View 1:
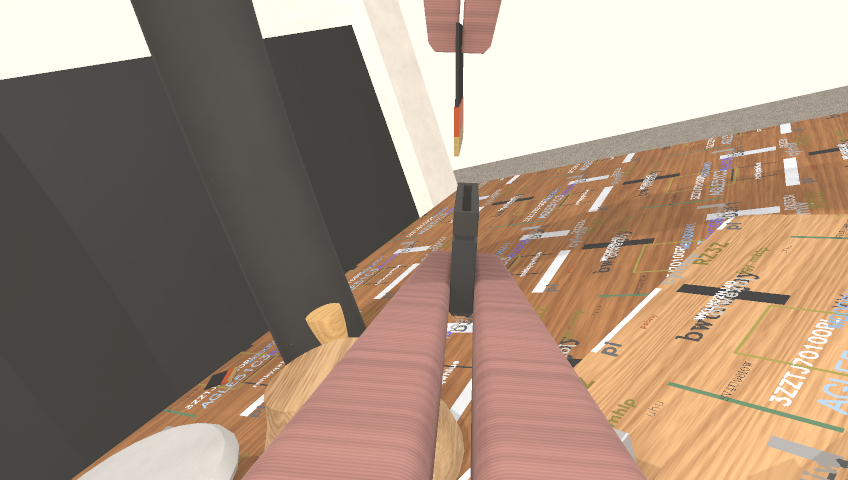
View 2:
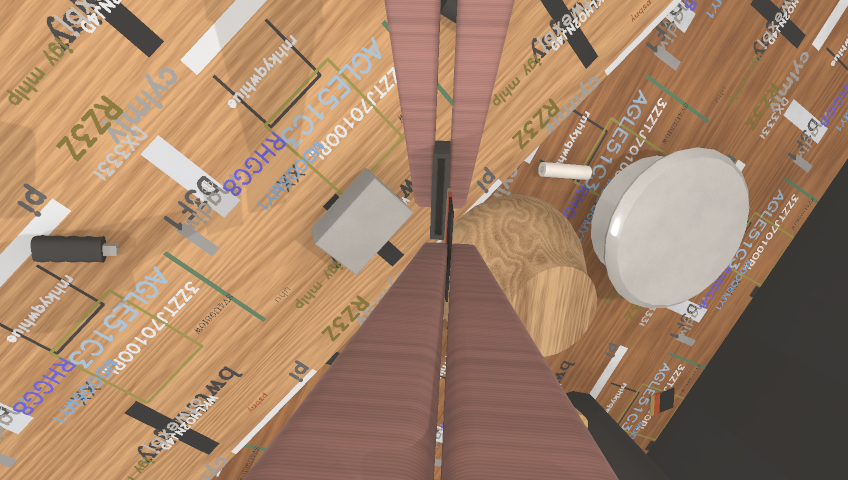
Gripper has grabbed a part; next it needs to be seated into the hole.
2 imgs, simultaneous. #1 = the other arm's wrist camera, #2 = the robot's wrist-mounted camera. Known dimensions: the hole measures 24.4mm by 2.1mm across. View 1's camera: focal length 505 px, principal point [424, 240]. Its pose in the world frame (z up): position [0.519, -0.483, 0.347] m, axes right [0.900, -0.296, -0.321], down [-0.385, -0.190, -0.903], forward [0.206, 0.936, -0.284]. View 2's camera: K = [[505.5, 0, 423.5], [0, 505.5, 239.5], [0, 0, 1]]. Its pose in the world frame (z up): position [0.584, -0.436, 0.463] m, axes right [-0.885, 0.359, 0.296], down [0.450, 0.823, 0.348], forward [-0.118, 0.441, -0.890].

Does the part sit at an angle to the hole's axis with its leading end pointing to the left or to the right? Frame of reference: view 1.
right
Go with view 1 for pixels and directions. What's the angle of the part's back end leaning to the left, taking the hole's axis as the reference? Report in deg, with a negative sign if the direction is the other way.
+2
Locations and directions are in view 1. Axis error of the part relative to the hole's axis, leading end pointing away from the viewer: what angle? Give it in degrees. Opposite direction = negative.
+2
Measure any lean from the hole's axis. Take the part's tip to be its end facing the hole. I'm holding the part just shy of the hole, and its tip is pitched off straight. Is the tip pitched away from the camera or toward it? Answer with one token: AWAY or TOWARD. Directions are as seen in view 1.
AWAY
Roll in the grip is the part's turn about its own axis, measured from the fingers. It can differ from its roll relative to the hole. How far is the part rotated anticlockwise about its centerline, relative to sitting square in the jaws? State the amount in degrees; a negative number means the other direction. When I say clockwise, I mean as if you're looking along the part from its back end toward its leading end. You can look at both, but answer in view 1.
-1
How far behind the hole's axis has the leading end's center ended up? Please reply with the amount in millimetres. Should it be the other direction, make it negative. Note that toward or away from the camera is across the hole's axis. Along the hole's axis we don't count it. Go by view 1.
+5.7
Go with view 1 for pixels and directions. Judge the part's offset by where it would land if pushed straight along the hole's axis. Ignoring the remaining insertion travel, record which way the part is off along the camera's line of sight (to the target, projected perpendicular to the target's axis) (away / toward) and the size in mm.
Away, 5.7 mm
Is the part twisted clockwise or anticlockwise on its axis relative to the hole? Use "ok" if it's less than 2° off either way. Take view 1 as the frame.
ok
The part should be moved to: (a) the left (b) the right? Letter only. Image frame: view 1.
b
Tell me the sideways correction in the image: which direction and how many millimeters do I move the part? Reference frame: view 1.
Right, 2.5 mm
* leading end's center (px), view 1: [458, 145]
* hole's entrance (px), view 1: [467, 196]
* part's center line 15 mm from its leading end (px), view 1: [459, 78]
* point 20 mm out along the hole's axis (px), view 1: [472, 105]
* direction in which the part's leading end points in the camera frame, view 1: [0.01, 0.93, 0.36]
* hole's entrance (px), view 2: [439, 198]
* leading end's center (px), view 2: [446, 227]
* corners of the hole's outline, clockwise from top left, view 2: [437, 159], [444, 159], [441, 235], [434, 234]
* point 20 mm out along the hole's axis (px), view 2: [437, 218]
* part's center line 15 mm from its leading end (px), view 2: [448, 244]
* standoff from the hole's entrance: 10.4 mm
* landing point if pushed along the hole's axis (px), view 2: [447, 216]
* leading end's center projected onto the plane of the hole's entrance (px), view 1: [456, 189]
